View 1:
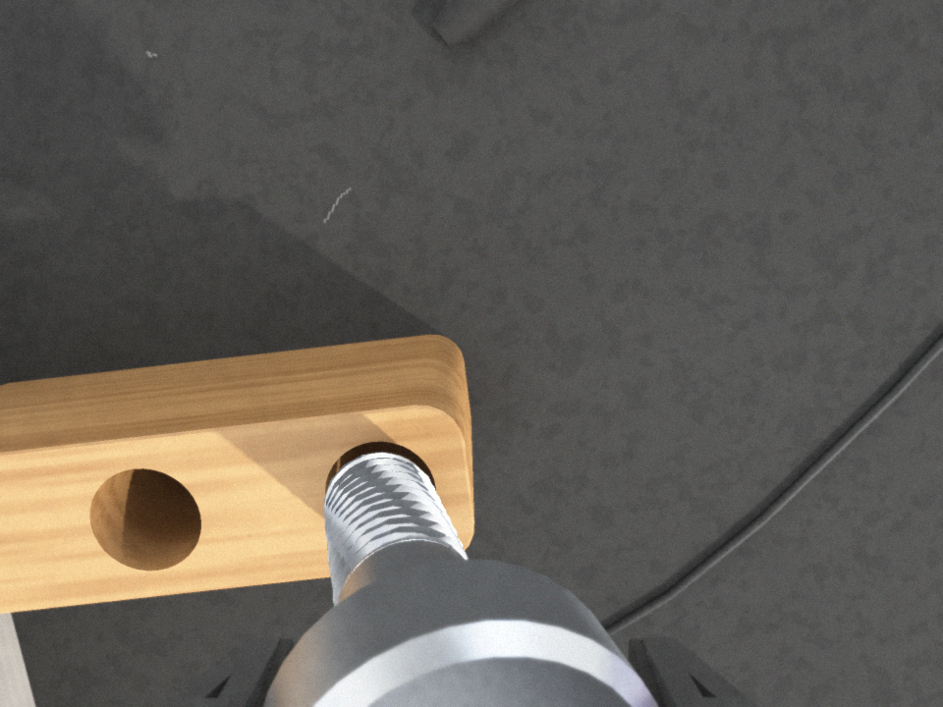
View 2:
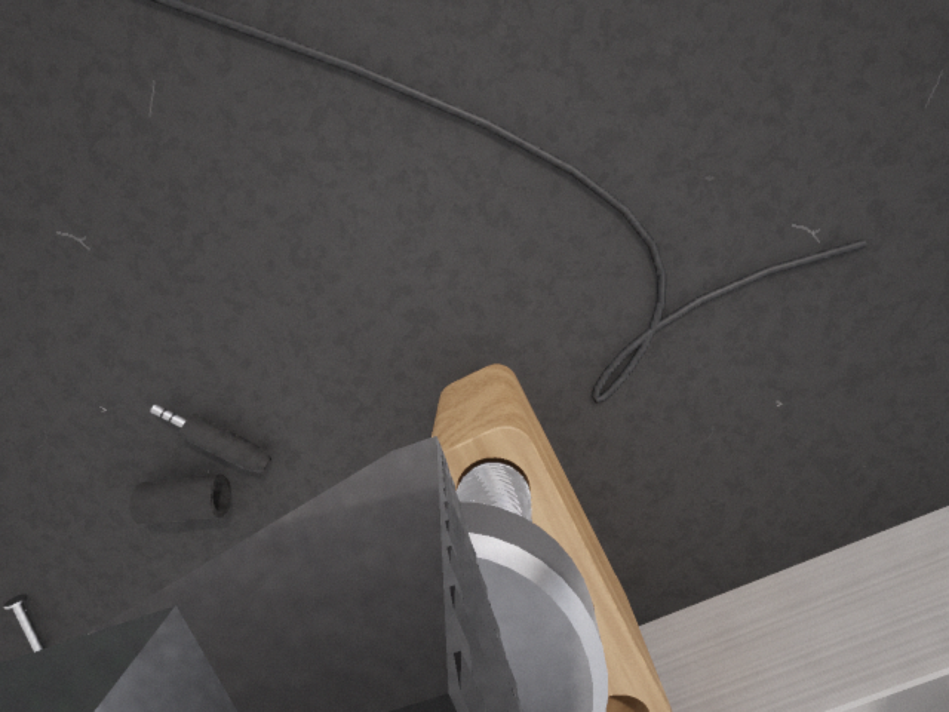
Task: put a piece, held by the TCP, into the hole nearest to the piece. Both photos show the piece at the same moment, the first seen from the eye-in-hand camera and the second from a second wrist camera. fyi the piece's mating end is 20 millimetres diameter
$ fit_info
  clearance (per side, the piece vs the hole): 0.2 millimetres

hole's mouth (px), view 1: [380, 494]
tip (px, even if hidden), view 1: [378, 502]
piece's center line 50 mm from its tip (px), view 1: [428, 666]
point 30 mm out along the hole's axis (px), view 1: [359, 578]
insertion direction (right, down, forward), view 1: [-0.01, -0.23, 0.97]
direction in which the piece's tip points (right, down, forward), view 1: [-0.23, -0.20, 0.95]
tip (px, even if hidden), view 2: [494, 497]
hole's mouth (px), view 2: [493, 491]
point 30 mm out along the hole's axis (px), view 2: [497, 560]
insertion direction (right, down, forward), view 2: [0.00, -0.25, 0.97]
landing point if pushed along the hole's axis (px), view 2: [493, 491]
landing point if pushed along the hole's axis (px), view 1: [380, 495]
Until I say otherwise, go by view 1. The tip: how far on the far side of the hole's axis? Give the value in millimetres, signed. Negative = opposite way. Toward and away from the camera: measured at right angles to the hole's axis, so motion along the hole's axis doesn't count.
0.2
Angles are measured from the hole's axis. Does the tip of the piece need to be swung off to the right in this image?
Yes.
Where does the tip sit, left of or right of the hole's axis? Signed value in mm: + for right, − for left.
0.0
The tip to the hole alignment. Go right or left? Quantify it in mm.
0.0 mm
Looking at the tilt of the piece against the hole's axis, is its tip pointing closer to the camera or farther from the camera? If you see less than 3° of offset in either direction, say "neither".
farther
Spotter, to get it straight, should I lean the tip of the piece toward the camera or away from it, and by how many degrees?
Toward the camera, 5°
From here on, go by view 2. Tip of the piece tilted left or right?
Right
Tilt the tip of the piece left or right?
Left
